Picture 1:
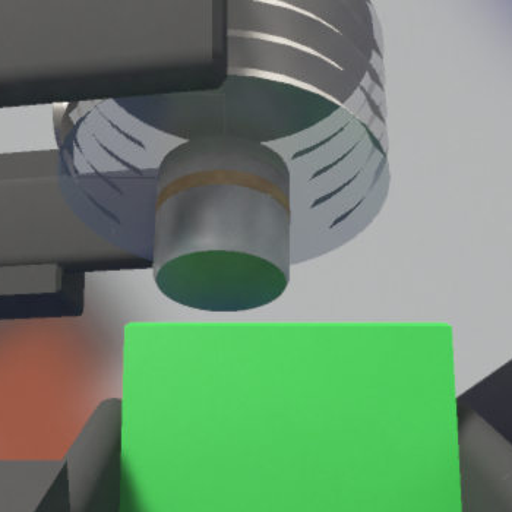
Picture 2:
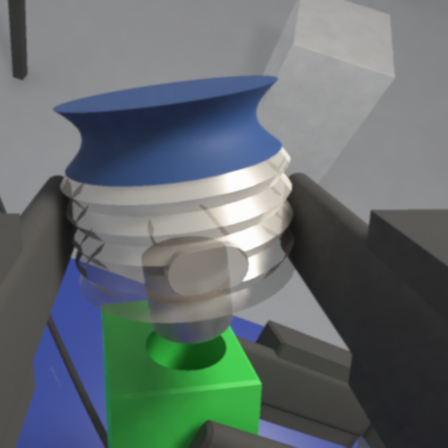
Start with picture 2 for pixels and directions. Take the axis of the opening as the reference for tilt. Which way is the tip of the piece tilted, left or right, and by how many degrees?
Right, 7 degrees

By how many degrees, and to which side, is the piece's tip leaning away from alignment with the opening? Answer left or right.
7 degrees, right

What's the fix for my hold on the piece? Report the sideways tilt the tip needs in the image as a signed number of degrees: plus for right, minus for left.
-7°

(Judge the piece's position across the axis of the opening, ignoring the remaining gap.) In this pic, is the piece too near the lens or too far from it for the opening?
Too near

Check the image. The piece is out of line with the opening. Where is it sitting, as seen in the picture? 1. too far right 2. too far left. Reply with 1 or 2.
1
